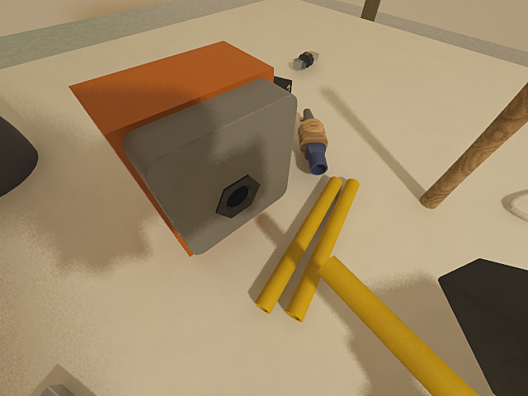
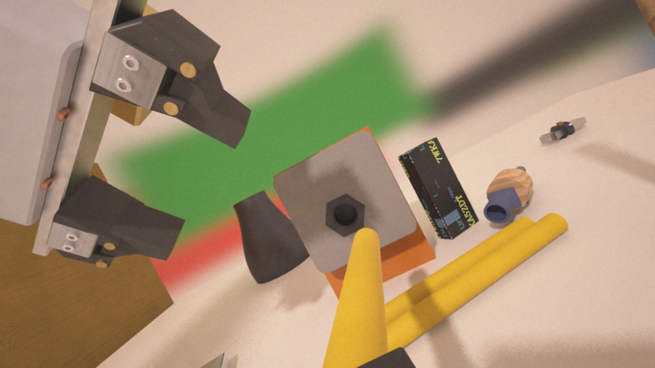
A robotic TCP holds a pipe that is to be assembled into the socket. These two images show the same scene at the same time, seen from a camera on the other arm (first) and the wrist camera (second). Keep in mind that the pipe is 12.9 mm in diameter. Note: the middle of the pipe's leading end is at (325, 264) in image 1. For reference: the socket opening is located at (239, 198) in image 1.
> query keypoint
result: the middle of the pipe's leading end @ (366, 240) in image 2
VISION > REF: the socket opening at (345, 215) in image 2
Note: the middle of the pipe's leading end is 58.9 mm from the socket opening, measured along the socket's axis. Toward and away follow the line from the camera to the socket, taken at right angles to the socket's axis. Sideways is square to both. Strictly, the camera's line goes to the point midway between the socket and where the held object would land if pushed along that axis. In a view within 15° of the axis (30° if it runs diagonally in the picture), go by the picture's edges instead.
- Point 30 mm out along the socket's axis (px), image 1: (274, 232)
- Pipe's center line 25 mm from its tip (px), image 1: (365, 304)
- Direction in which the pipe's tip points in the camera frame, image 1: [-0.63, -0.62, 0.47]
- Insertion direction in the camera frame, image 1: [-0.67, -0.61, 0.42]
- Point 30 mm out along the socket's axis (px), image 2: (343, 224)
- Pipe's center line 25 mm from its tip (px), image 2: (365, 255)
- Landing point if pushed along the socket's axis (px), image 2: (362, 218)
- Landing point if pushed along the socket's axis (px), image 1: (254, 196)
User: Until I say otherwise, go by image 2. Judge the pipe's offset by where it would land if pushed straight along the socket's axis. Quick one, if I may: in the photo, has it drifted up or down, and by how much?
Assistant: Down, 2 mm
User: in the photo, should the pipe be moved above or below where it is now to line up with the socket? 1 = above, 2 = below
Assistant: 1
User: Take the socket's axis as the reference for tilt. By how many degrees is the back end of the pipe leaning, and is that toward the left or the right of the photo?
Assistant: 3.8°, toward the left.
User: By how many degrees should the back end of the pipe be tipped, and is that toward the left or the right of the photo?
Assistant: 3.8°, toward the right.
